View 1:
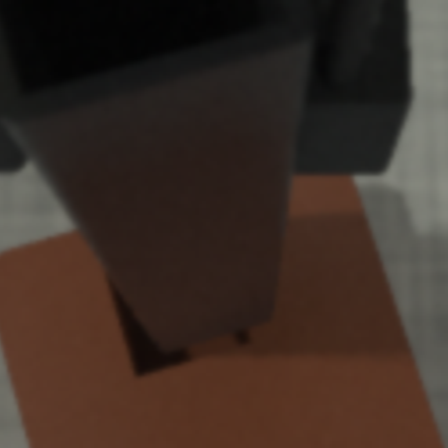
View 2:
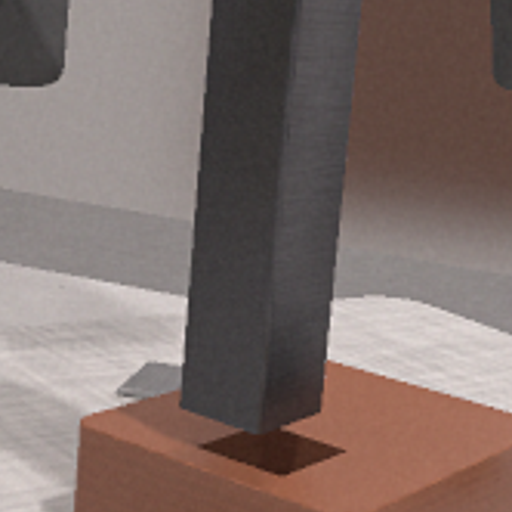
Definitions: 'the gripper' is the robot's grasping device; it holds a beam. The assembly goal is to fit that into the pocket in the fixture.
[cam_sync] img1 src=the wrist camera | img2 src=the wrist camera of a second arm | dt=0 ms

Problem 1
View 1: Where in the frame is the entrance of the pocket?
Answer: [176, 303]
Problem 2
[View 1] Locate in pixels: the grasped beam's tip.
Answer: [200, 281]
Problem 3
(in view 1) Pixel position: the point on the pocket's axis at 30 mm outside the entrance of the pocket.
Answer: [166, 274]
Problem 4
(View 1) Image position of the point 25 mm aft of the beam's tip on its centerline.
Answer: [193, 251]
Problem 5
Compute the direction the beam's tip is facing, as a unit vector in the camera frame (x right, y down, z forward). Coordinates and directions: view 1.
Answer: [-0.02, 0.18, 0.98]
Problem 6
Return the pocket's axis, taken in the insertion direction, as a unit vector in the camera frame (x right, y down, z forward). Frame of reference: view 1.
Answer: [-0.04, 0.17, 0.98]
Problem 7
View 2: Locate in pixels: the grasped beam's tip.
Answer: [251, 409]
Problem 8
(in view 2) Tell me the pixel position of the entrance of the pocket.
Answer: [272, 448]
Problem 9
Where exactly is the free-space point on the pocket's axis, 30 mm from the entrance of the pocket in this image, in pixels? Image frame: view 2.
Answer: [287, 294]
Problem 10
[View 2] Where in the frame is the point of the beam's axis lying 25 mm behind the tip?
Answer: [262, 281]
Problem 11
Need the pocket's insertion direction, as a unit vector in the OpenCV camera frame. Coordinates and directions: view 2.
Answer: [-0.11, 0.98, 0.15]
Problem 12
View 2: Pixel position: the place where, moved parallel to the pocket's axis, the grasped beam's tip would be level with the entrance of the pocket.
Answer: [247, 443]
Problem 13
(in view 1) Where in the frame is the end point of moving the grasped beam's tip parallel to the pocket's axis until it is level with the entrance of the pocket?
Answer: [201, 287]
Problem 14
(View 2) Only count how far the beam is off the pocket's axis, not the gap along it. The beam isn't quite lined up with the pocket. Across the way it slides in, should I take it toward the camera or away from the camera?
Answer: toward
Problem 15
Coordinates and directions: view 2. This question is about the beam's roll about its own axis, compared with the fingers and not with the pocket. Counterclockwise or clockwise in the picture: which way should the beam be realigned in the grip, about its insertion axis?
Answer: clockwise
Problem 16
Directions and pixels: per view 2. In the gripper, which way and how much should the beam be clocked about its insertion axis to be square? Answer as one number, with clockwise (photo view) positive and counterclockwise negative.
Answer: 17°
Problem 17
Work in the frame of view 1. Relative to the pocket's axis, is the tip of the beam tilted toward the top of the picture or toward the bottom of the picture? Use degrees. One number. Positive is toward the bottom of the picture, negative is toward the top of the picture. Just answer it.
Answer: +1
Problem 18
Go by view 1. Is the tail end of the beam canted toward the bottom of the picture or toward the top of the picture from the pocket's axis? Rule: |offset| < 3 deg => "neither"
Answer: neither
